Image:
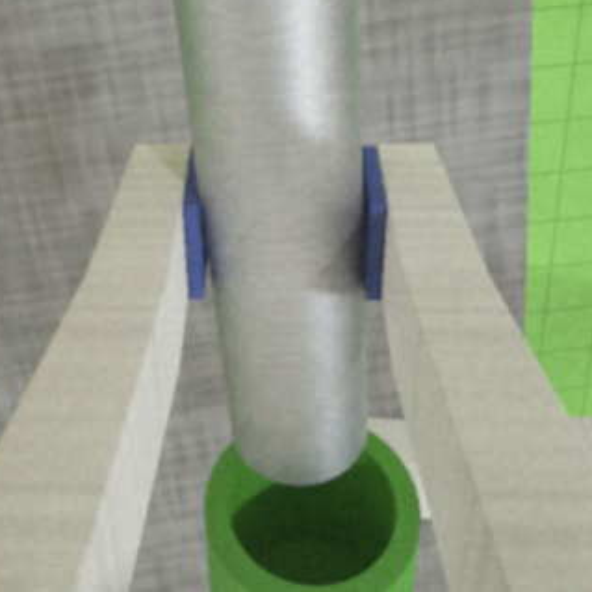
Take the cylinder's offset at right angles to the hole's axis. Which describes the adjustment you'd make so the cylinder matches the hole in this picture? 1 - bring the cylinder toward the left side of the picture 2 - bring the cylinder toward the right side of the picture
2
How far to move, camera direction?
8.3 mm toward the camera.
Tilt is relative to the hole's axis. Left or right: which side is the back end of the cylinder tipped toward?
Left
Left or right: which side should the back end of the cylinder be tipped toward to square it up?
Right
